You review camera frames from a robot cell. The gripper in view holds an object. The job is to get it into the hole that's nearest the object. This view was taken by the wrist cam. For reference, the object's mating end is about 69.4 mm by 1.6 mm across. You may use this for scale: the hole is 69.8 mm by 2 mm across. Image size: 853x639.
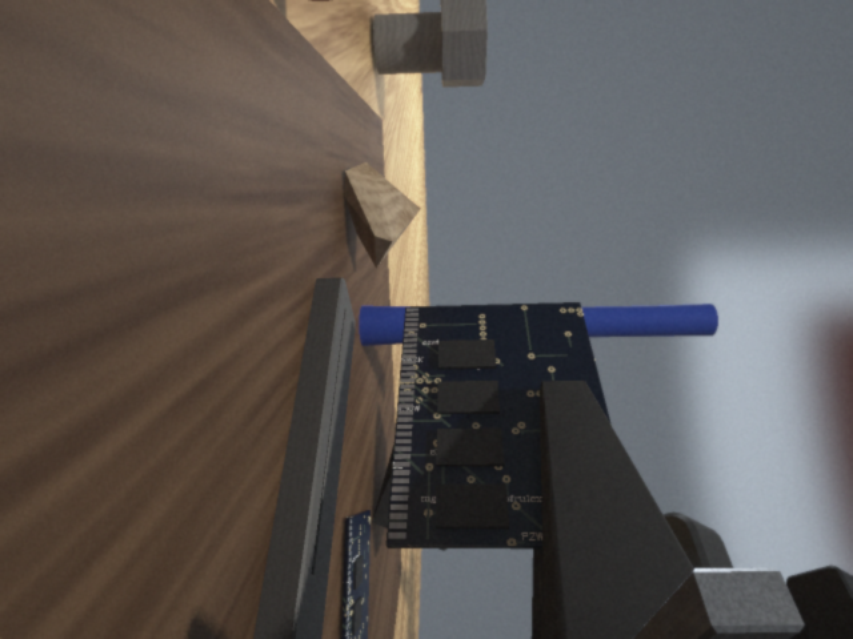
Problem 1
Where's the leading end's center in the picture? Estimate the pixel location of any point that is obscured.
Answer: (397, 405)

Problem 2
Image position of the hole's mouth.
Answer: (331, 420)

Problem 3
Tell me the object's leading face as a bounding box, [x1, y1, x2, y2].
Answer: [386, 309, 405, 541]

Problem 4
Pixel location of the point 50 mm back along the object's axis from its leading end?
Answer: (603, 402)

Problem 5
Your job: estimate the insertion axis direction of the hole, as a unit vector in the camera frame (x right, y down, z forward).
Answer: [-1.00, 0.02, 0.04]

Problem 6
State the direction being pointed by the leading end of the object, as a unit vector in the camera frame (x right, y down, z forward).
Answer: [-1.00, 0.02, 0.07]

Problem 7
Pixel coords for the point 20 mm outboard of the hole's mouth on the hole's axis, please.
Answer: (412, 419)

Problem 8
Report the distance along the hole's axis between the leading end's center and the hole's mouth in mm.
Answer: 16 mm

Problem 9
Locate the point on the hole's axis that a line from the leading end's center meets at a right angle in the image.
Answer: (397, 420)

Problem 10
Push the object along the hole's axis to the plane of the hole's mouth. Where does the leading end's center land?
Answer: (332, 406)

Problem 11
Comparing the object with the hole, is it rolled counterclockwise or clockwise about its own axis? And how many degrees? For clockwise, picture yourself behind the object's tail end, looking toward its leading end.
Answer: Clockwise, 8°

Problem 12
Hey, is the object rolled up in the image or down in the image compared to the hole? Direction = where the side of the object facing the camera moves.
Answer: Up

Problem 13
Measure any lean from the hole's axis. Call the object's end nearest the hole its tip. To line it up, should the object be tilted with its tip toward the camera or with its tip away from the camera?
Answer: Tilt it 2° with its tip toward the camera.
